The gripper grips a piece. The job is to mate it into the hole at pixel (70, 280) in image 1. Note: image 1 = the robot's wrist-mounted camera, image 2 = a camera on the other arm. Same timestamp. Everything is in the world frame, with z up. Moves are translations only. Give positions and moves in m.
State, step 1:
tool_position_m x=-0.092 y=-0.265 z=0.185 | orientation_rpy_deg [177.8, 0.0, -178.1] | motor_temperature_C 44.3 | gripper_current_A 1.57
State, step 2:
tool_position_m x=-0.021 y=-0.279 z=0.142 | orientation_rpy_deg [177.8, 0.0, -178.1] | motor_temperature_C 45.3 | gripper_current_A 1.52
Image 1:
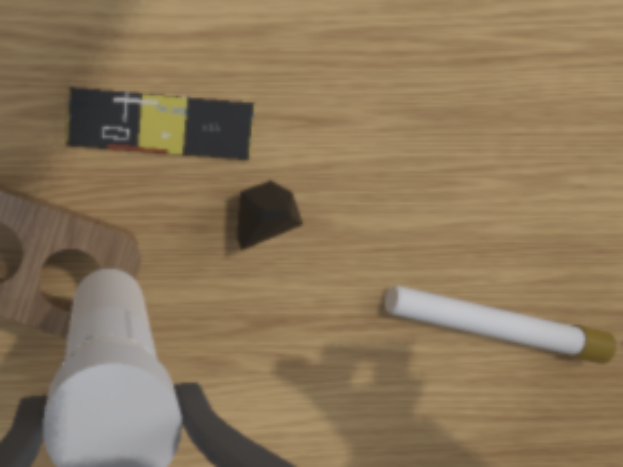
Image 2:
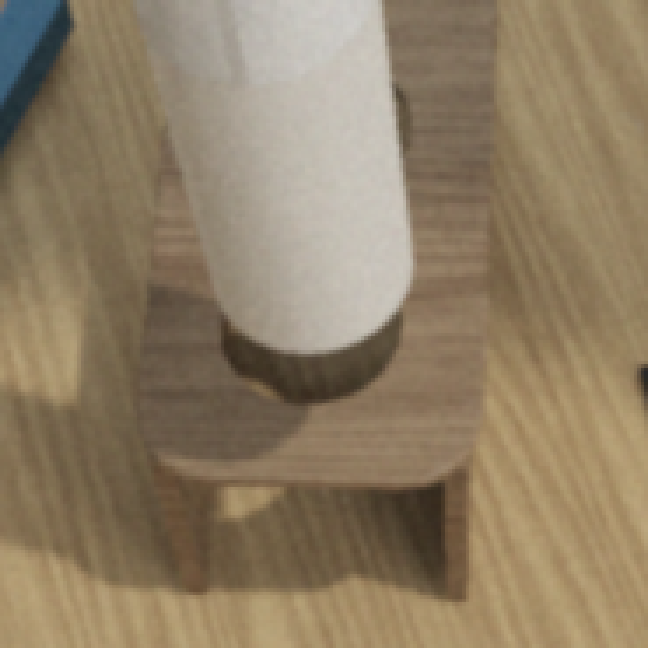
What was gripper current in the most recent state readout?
1.52 A

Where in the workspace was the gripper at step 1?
x=-0.092 y=-0.265 z=0.185

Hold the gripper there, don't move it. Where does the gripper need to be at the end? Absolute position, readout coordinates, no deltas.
x=-0.021 y=-0.279 z=0.142
